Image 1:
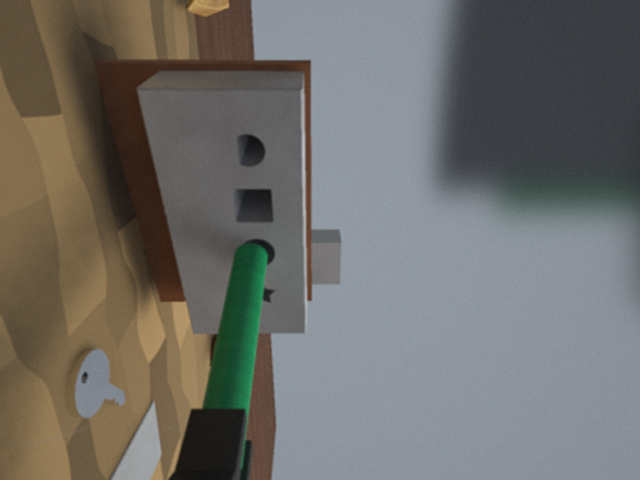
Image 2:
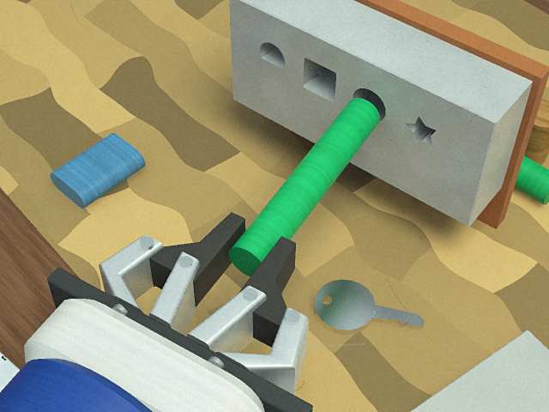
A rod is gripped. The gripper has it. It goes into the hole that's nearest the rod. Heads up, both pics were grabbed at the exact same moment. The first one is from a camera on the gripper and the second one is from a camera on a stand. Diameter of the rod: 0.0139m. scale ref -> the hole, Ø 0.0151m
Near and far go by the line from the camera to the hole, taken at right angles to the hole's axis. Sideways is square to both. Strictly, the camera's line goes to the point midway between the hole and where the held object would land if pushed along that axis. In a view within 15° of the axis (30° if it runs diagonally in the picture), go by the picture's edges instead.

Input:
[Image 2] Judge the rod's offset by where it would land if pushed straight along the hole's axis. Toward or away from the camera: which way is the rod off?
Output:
Away from the camera
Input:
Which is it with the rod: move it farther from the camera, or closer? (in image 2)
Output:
Move it closer to the camera, 2.4 mm.
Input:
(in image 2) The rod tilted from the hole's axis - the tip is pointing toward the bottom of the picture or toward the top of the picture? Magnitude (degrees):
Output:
6° up
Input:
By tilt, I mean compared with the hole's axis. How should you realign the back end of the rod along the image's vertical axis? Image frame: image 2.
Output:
Tilt it up
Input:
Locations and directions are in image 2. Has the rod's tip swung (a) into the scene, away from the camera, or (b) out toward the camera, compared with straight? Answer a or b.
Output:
a
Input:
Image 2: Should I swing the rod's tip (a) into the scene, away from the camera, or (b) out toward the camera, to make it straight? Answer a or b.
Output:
b
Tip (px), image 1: (251, 255)
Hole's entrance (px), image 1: (257, 253)
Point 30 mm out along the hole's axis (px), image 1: (248, 301)
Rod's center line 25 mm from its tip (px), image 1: (243, 300)
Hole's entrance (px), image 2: (369, 105)
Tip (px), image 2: (363, 113)
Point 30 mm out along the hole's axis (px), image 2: (323, 149)
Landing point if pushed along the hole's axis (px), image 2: (367, 109)
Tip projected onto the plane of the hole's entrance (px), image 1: (251, 252)
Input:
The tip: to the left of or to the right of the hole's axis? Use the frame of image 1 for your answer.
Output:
Left
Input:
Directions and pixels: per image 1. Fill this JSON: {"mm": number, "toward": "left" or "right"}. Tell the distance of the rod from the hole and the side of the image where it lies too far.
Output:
{"mm": 2.5, "toward": "left"}
